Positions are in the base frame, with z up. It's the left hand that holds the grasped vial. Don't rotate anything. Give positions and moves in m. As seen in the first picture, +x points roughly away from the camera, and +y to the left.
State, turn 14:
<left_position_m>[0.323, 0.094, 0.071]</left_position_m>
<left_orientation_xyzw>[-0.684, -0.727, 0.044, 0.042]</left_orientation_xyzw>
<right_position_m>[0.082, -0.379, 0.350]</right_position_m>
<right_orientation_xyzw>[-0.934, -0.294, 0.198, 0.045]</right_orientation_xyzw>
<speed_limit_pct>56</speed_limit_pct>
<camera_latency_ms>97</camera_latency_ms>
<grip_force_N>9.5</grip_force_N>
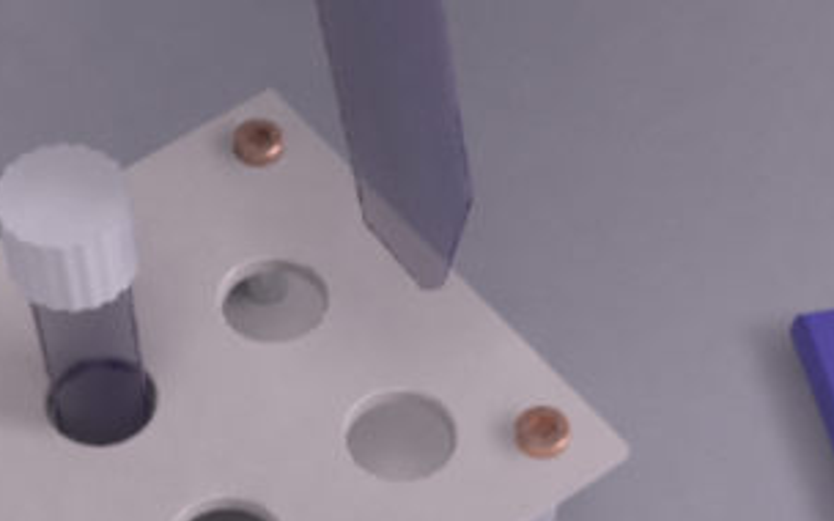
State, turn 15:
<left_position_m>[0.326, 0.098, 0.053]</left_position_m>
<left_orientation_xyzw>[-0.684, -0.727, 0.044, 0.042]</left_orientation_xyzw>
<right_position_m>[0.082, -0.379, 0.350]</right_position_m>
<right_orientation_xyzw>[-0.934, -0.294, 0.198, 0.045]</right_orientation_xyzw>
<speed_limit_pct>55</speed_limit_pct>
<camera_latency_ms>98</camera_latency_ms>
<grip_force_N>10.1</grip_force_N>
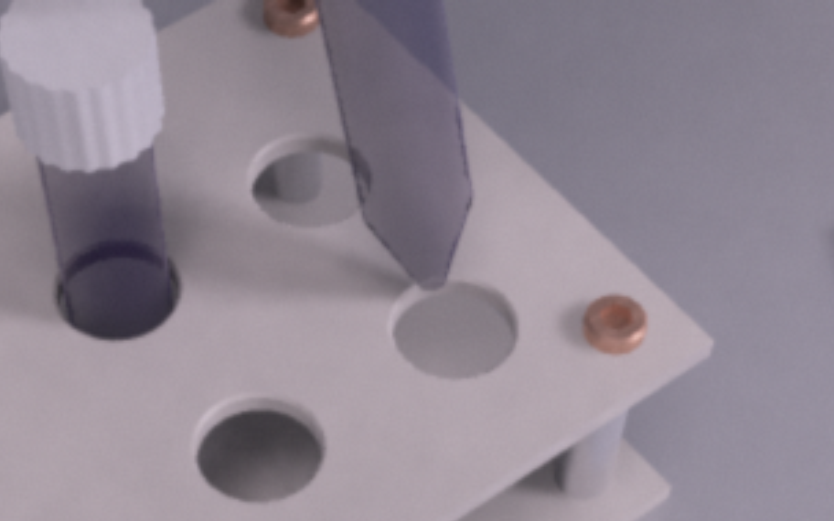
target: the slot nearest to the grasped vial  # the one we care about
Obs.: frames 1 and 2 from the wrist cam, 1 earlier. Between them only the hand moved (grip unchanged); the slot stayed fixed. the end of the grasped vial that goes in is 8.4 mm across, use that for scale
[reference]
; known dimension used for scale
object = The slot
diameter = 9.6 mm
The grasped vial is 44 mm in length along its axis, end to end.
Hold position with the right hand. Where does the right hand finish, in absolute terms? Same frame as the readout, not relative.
[0.082, -0.379, 0.350]
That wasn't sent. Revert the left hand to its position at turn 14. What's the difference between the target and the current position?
[-0.003, -0.004, 0.018]
